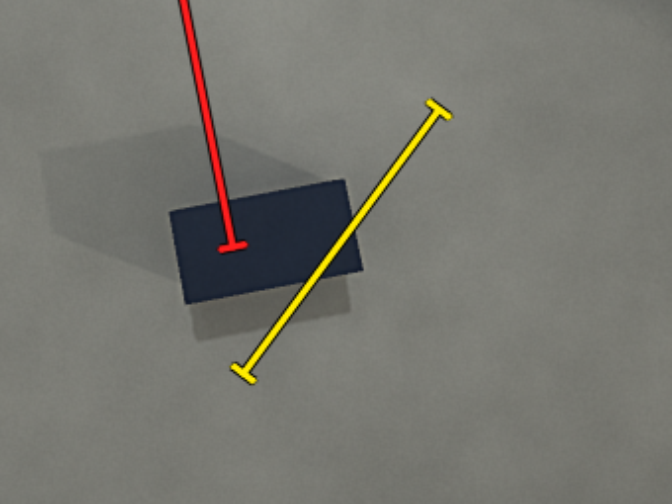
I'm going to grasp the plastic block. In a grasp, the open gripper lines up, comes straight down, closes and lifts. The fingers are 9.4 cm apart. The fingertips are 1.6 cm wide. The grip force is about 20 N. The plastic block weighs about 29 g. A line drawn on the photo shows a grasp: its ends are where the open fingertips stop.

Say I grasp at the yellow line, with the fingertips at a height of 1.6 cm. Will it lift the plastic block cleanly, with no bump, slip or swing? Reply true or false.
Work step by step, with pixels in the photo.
Open fingertips: (243, 373) and (439, 109)
Way in: clear.
The fingers overlap it by 1.2 cm from their tips.
They meet a corner or a slope.
That's too steep for friction to hold.
Answer: false
